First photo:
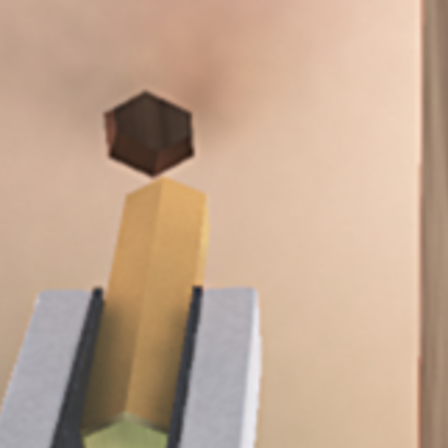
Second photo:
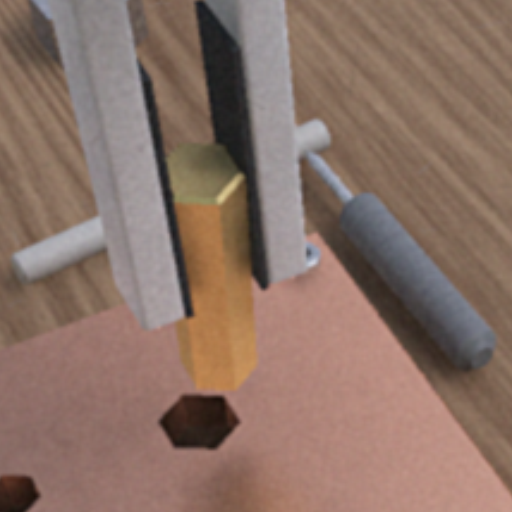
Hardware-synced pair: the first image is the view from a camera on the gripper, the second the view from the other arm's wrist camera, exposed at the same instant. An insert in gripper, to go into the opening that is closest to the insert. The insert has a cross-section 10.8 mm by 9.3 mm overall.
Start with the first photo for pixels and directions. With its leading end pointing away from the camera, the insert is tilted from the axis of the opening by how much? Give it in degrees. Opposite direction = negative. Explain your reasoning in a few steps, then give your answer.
If it were straight, the insert would be seen about 33° from end-on
It's seen about 41° from end-on
Its tail end leans 41 - 33 = 8° farther from the camera, so its leading end points closer to the camera
Answer: -8
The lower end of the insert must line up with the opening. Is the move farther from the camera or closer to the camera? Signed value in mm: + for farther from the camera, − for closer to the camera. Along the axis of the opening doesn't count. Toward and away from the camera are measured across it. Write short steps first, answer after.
The first photo: leading end at (168, 209), opening at (149, 135)
The second photo: leading end at (219, 365), opening at (199, 421)
Let g be the gap along the axis, d the offset away from the first photo's camera, and s the offset to the right in the first photo
s ≈ 4.2 mm
In the first photo it looks 7.8 mm out along the axis: 0.5 g + 0.86 d - 0.02 s = 7.8
In the second photo it looks 7.1 mm out along the axis: 0.69 g - 0.72 d + 0.01 s = 7.1
Solving: g = 12.3 mm, d = 2.0 mm
Answer: -2.0
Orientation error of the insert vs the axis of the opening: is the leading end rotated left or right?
Left
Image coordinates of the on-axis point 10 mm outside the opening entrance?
(138, 177)
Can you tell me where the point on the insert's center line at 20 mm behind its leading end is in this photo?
(149, 334)
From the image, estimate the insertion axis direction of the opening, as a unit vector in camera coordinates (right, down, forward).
[-0.01, -0.43, 0.90]
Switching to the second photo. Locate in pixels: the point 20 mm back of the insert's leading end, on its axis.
(208, 265)
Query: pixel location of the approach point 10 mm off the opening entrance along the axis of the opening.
(189, 372)
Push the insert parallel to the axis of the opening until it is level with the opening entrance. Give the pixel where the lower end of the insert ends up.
(229, 426)
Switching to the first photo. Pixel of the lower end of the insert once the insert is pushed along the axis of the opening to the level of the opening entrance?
(179, 155)
